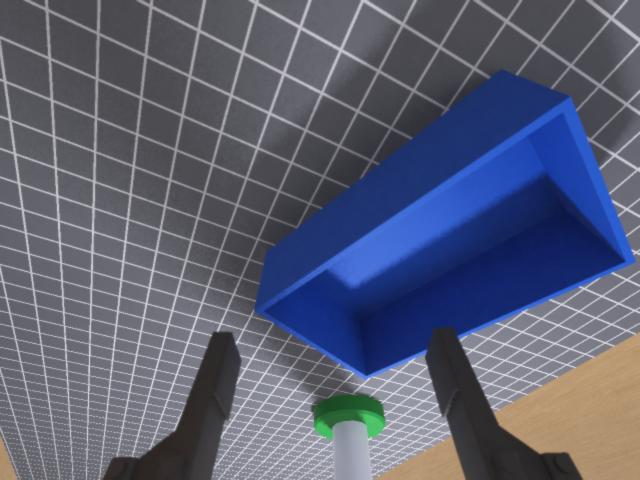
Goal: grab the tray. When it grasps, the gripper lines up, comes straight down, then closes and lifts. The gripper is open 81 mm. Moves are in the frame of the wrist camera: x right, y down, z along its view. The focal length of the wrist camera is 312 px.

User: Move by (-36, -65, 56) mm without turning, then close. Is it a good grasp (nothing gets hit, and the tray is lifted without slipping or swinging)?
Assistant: No

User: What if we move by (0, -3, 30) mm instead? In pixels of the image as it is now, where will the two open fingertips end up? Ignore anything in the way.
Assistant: (252, 320) and (408, 317)

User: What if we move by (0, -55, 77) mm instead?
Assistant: (267, 226) and (388, 222)
